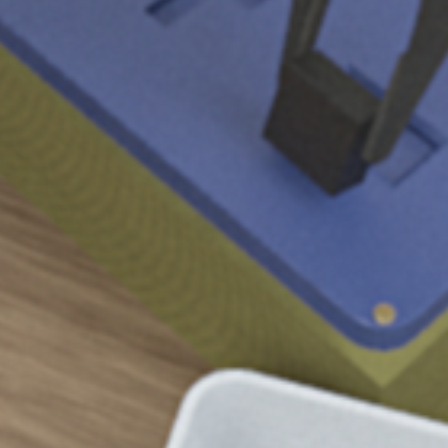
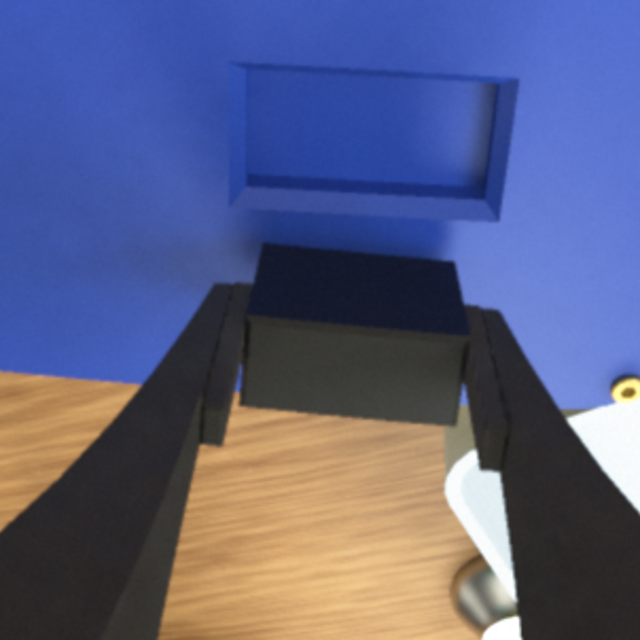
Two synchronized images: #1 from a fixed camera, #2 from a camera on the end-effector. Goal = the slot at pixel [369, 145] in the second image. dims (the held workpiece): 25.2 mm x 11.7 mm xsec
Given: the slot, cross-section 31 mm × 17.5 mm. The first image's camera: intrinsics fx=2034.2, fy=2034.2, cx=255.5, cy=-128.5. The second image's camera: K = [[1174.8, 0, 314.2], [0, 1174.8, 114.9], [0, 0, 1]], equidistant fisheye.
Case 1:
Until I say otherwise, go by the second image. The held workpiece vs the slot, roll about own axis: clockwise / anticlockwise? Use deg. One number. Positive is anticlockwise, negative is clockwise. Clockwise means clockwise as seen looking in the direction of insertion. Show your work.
Across its leading end, its midline runs from (265, 282) to (443, 299)
Matched to the slot, that would run from (264, 286) to (444, 295)
So it's rolled about 3° clockwise
Answer: -3
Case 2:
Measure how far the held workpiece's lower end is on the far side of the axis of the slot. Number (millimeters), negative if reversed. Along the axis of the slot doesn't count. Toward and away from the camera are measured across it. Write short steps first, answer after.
The second image: leading end at (354, 291), slot at (369, 145)
The first image: leading end at (311, 161), slot at (370, 123)
Let g be the gap along the axis, d the offset away from the second image's camera, and s the offset to the right in the second image
s ≈ -1.1 mm
In the second image it looks 19.3 mm out along the axis: 0.54 g + 0.84 d + 0.01 s = 19.3
In the first image it looks -11.0 mm out along the axis: 0.63 g - 0.63 d - 0.45 s = -11.0
Solving: g = 2.9 mm, d = 21.1 mm
Answer: +21.1
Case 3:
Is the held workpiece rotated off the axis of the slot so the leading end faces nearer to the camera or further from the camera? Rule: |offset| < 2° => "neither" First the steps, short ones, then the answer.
Leading end at (354, 291)
20 mm back along its center line: (353, 356)
If it were straight, that would be at (349, 398)
The difference has a component of 36.4 px nearer to the camera
At about 6.07 px/mm, that's 36.4 / 6.07 = 6.0 mm
Its tail end leans asin(6.0 / 20) = 17° that way, so its leading end points further from the camera
Answer: further
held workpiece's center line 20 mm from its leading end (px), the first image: (333, 99)
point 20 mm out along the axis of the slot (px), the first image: (376, 72)
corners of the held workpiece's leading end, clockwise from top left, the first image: (263, 139), (291, 126), (358, 184), (331, 198)
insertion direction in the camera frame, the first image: [-0.04, 0.71, 0.70]
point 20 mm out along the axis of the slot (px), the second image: (365, 244)
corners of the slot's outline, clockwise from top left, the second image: (244, 77), (501, 91), (485, 209), (244, 195)
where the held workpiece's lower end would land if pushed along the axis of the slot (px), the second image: (355, 277)
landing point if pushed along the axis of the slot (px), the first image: (310, 168)
